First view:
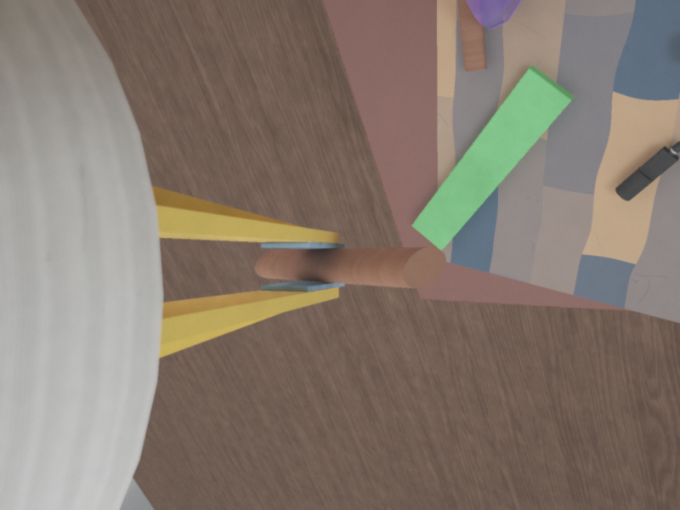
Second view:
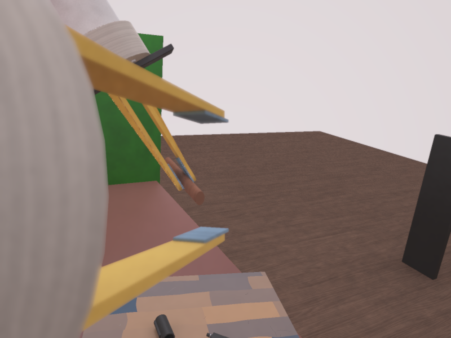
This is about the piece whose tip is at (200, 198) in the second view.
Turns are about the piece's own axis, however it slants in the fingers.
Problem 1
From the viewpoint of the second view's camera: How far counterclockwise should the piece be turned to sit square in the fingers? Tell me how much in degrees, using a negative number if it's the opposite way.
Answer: 17
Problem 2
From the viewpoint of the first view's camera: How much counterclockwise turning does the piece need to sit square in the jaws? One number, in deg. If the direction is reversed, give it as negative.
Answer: -17
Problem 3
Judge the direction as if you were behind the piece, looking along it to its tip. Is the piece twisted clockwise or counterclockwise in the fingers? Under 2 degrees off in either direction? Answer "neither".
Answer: counterclockwise
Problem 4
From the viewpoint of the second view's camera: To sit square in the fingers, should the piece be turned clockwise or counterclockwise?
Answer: counterclockwise
